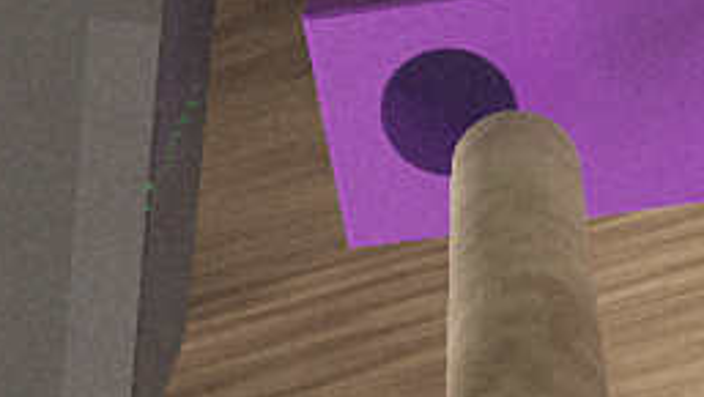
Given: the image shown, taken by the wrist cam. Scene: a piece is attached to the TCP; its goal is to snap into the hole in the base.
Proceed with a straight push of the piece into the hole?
No. Swing the piece's rear end 3 deg to the left, pivoting on its tip. Move the piece 7.8 mm to the left and 1.5 mm toward the viewer. Then slide it straight in.
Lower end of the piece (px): [515, 170]
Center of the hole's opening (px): [449, 112]
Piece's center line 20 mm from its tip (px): [520, 252]
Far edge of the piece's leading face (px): [509, 229]
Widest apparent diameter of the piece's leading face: 129 px
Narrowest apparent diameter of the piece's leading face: 119 px
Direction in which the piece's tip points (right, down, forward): [0.02, -0.25, 0.97]
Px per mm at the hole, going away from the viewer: 8.5
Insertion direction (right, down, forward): [0.07, -0.27, 0.96]
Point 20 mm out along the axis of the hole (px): [437, 190]
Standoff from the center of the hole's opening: 9.7 mm
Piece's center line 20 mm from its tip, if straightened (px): [509, 257]
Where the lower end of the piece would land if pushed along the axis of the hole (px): [518, 133]
